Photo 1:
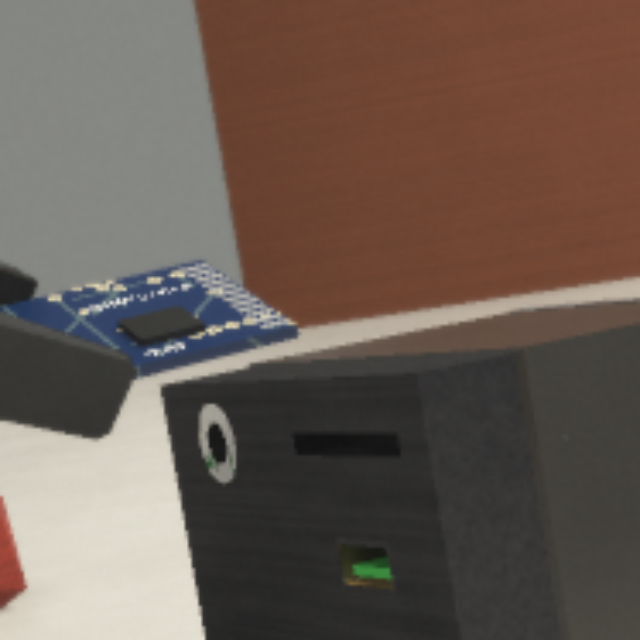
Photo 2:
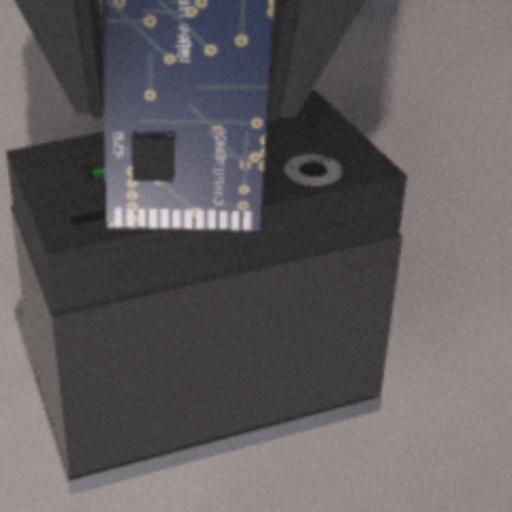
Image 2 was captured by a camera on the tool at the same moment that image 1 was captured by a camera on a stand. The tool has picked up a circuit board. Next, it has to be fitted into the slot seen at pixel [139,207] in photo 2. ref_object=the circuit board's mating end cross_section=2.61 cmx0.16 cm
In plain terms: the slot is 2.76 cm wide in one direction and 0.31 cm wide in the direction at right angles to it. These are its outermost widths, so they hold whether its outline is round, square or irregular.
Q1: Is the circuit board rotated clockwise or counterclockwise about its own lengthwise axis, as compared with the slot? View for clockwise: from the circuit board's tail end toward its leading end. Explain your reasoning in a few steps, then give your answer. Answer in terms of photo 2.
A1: Across its leading end, its midline runs from [107, 225] to [258, 229]
Matched to the slot, that would run from [110, 239] to [252, 214]
So it's rolled about 21° clockwise
Answer: clockwise
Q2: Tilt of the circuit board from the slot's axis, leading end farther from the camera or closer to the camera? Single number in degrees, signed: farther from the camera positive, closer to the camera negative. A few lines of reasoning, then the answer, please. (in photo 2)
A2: If it were straight, the circuit board would be seen about 54° from end-on
It's seen about 58° from end-on
Its tail end leans 58 - 54 = 4° farther from the camera, so its leading end points closer to the camera
Answer: -4
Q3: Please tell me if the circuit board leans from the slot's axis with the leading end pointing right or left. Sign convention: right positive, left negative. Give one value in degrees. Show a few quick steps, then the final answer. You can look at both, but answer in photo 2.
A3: Leading end at [182, 227]
30 mm back along its center line: [185, 67]
If it were straight, that would be at [180, 72]
The difference has a component of 5.5 px right
At about 6.35 px/mm, that's 5.5 / 6.35 = 0.9 mm
Its tail end leans asin(0.9 / 30) = 2° that way, so its leading end points left
Answer: -2
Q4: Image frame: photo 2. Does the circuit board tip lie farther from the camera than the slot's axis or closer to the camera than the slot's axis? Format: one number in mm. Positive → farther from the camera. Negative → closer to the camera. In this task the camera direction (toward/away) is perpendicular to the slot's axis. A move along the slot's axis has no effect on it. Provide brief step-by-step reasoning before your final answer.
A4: Photo 2: leading end at [182, 227], slot at [139, 207]
Photo 1: leading end at [249, 297], slot at [344, 444]
Let g be the gap along the axis, d the offset away from photo 2's camera, and s the offset to the right in photo 2
s ≈ 7.9 mm
In photo 2 it looks -3.8 mm out along the axis: 0.82 g + 0.57 d - 0.01 s = -3.8
In photo 1 it looks -20.2 mm across the axis (down is positive): 0.91 d - 0.41 s = -20.2
Solving: g = 8.4 mm, d = -18.6 mm
Answer: -18.6
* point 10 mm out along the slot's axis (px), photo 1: [274, 460]
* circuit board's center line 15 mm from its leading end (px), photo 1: [137, 324]
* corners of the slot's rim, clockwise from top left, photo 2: [69, 217], [202, 188], [207, 197], [73, 226]
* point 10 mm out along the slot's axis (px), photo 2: [137, 164]
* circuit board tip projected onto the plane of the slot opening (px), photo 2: [183, 266]
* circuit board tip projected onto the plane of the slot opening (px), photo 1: [311, 285]
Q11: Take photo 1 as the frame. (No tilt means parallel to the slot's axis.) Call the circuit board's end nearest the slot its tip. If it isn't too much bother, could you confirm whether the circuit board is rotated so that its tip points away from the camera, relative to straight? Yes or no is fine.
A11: No
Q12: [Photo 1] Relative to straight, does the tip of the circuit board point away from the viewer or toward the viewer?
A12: toward
